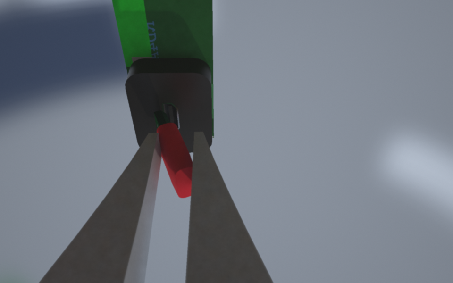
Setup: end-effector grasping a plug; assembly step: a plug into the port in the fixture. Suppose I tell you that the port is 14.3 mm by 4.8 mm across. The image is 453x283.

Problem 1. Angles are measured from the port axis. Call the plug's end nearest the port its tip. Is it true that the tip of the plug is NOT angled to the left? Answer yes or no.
no

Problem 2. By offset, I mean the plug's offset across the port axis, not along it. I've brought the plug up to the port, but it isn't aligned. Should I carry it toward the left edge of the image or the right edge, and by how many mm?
The right edge, 3 mm
